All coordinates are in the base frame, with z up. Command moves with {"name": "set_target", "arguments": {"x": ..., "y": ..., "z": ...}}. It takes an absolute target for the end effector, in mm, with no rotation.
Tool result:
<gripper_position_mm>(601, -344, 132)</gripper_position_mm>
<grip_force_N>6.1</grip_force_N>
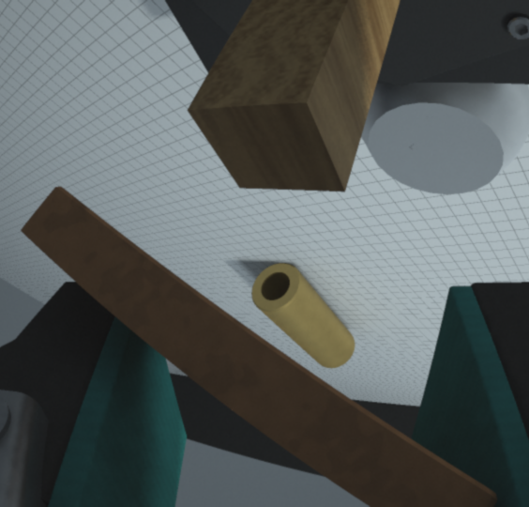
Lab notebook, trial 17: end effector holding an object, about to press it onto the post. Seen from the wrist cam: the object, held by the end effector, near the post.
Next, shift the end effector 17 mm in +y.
{"name": "set_target", "arguments": {"x": 601, "y": -327, "z": 132}}
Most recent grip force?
6.1 N
